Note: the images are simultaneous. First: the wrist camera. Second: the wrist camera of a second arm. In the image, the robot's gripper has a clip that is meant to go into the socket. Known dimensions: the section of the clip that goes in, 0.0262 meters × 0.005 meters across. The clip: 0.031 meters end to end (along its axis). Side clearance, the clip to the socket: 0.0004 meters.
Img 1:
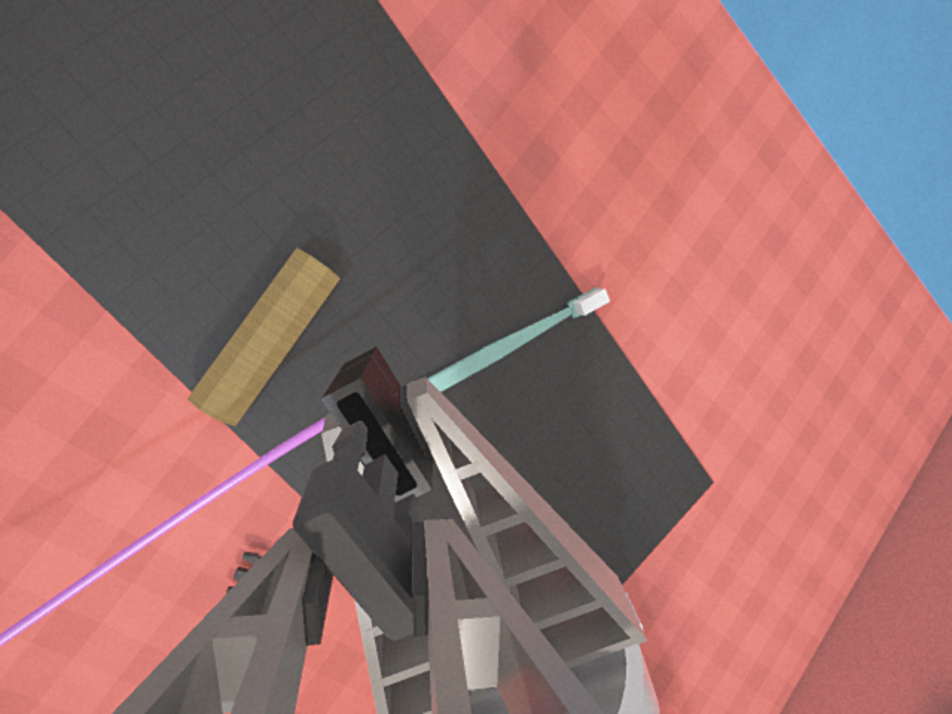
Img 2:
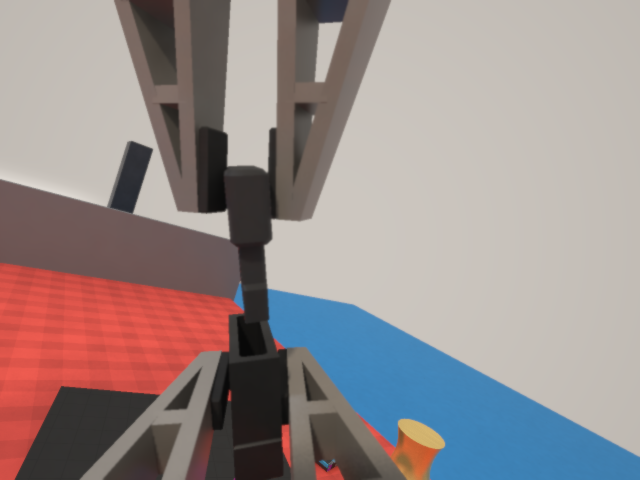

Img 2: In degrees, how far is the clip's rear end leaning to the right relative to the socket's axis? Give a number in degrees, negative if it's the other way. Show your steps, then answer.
Leading end at (253, 300)
30 mm back along its center line: (243, 171)
If it were straight, that would be at (247, 171)
The difference has a component of 4.4 px to the left
At about 4.6 px/mm, that's 4.4 / 4.6 = 1.0 mm
Its rear end leans asin(1.0 / 30) = 2° that way, so its leading end points to the right
Final answer: -2

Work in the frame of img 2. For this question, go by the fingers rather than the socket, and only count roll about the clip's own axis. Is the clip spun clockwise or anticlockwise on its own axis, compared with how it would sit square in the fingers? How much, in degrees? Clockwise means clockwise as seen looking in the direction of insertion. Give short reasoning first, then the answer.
Across its leading end, its midline runs from (242, 301) to (264, 298)
Square in the fingers, that would run from (243, 299) to (263, 301)
So it's rolled about 30° anticlockwise
Final answer: 30 degrees anticlockwise

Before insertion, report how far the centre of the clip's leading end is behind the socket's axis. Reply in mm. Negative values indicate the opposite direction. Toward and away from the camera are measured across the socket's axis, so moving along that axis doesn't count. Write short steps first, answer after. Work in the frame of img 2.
Img 2: leading end at (253, 300), socket at (250, 332)
Img 1: leading end at (381, 467), socket at (378, 445)
Let g be the gap along the axis, d the offset away from img 2's camera, and s the offset to the right in img 2
s ≈ 1.1 mm
In img 2 it looks 7.3 mm out along the axis: 0.94 g + 0.35 d = 7.3
In img 1 it looks 4.2 mm out along the axis: 0.45 g - 0.66 d - 0.61 s = 4.2
Solving: g = 8.4 mm, d = -1.7 mm
Final answer: -1.7

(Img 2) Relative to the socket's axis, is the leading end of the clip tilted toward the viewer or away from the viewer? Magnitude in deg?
7 degrees away

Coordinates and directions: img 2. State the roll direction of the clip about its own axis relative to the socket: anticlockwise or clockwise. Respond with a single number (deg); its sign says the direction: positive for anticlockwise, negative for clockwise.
0
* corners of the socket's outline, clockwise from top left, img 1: (334, 402), (357, 390), (419, 486), (397, 497)
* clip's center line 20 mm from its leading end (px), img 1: (370, 533)
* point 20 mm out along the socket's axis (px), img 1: (364, 492)
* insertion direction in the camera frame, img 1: [-0.05, -0.28, 0.96]
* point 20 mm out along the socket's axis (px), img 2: (246, 251)
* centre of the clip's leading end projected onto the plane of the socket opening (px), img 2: (254, 334)
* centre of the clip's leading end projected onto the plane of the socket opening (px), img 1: (385, 449)

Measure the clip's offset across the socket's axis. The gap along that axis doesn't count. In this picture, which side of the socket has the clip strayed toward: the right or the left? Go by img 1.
It has strayed toward the right.

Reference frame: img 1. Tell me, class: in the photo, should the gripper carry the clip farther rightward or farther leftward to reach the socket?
It should carry it farther leftward.
